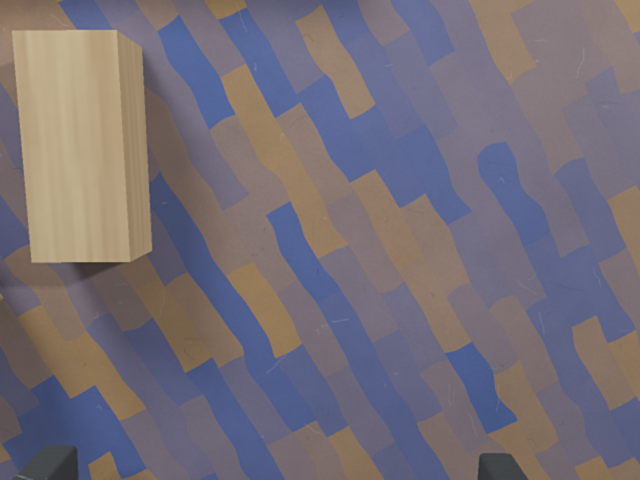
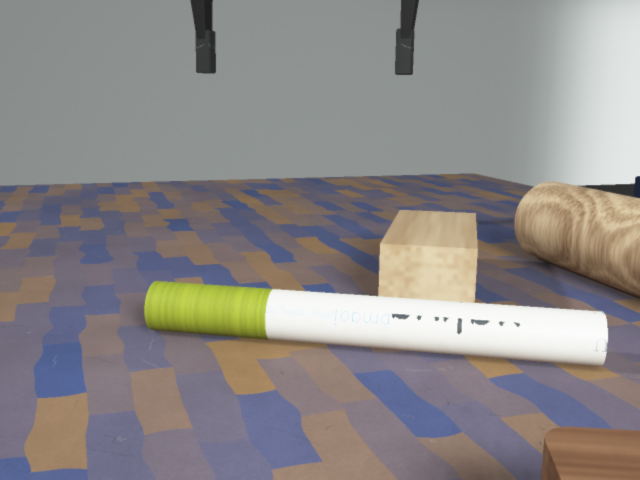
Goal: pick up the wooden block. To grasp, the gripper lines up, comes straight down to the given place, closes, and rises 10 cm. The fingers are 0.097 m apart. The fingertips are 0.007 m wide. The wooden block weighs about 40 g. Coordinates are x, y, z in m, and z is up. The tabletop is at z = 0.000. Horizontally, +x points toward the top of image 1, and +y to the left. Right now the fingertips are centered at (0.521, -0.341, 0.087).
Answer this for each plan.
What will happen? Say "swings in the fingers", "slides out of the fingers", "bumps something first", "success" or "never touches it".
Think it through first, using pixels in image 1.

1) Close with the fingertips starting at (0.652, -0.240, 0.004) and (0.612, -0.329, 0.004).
Open fingertips: (15, 4) and (258, 115)
Their height above the table: 0.004 m
Way in: clear.
The fingers overlap it by 0.021 m from their tips.
They meet a corner or a slope.
That's too steep for friction to hold.
Answer: slides out of the fingers
